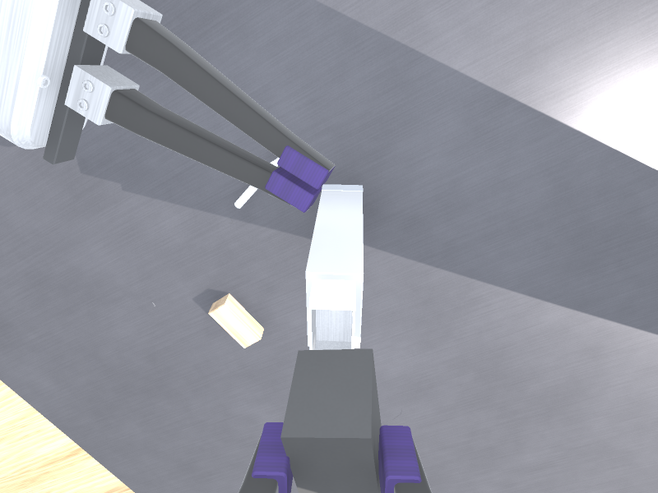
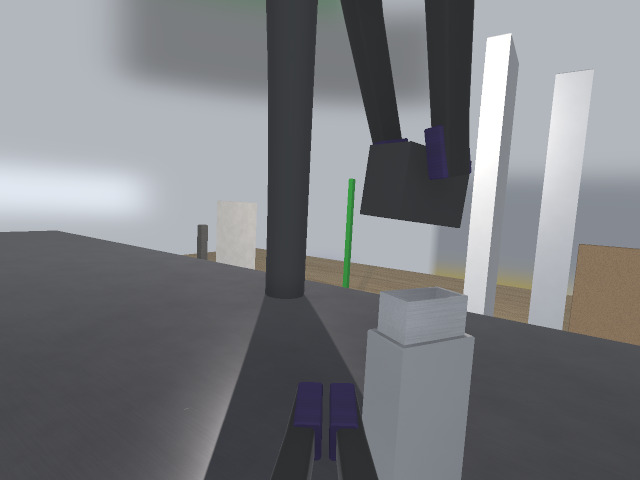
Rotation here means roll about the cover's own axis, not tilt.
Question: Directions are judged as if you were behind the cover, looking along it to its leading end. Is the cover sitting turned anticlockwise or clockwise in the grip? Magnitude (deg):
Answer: anticlockwise, 8°
